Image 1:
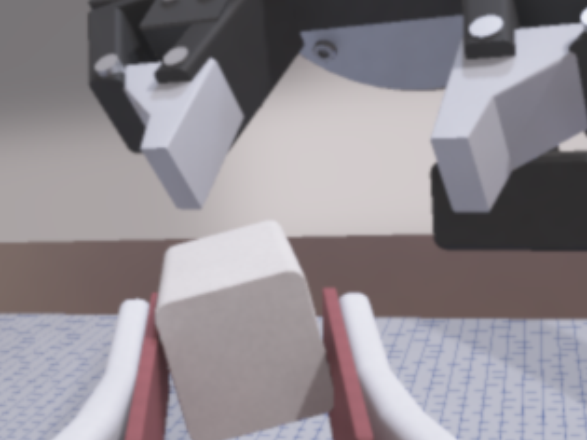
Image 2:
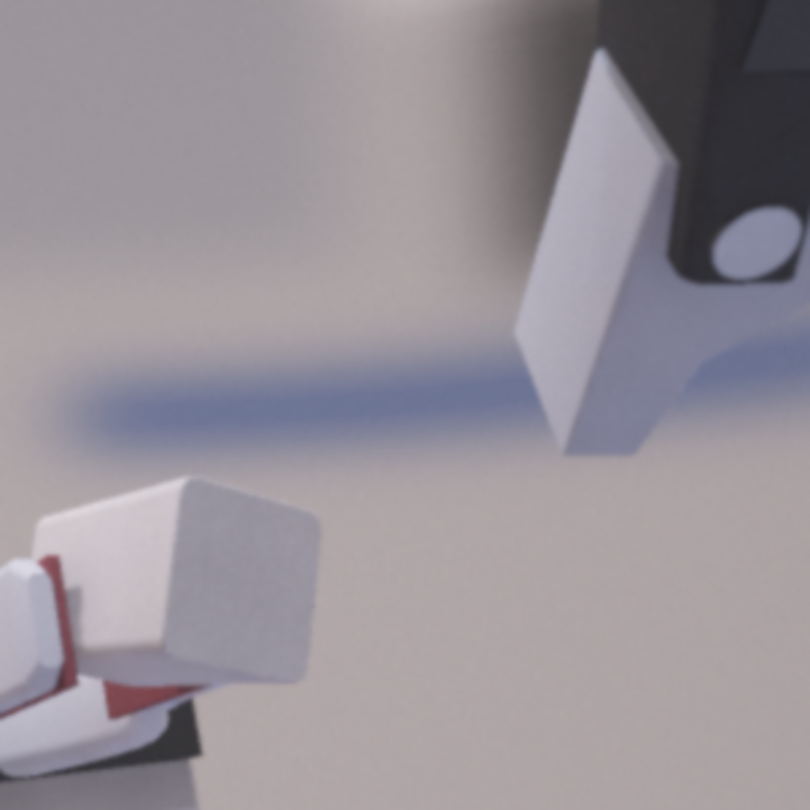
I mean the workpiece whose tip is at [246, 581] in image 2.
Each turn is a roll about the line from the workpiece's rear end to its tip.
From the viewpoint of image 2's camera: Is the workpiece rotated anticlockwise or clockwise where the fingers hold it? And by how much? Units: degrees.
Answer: 13 degrees clockwise
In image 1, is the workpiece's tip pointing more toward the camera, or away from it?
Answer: Away
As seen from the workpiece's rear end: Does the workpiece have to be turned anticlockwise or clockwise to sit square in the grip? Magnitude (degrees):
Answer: 13 degrees clockwise
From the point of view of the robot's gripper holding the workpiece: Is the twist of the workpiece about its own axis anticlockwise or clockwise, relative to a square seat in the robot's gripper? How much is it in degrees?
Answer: 13 degrees anticlockwise
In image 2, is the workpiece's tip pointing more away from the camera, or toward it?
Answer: Toward
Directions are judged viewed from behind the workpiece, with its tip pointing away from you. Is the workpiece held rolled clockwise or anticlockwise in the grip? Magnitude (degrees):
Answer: 13 degrees anticlockwise
